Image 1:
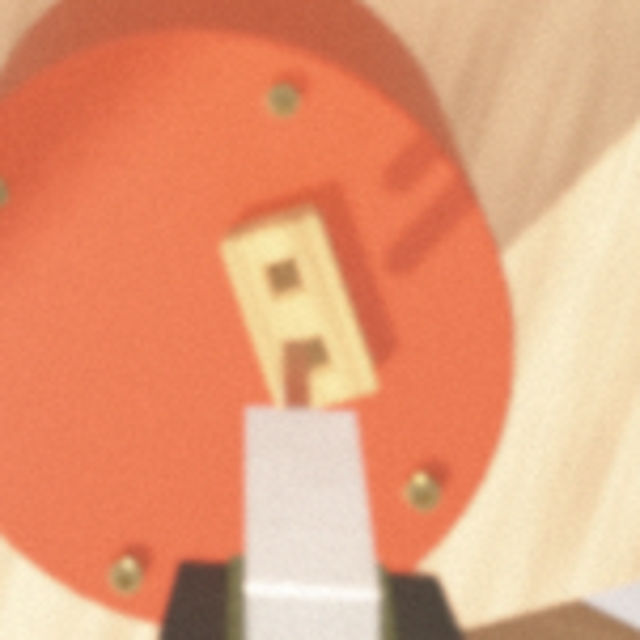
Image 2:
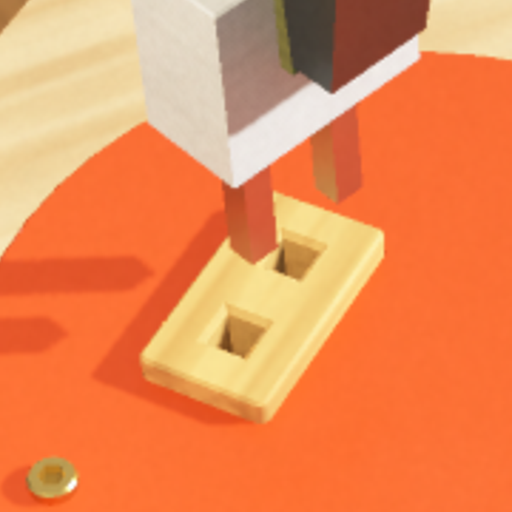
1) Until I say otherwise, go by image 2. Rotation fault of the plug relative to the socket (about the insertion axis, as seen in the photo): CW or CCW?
CW
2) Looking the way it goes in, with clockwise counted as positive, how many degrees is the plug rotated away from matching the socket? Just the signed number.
+19
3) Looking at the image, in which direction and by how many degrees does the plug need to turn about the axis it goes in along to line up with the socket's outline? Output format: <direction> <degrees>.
counterclockwise 19
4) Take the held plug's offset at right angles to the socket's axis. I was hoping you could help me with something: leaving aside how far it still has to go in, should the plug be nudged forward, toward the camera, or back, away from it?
forward
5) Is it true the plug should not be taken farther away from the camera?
Yes
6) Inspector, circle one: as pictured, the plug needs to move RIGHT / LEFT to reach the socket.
Left
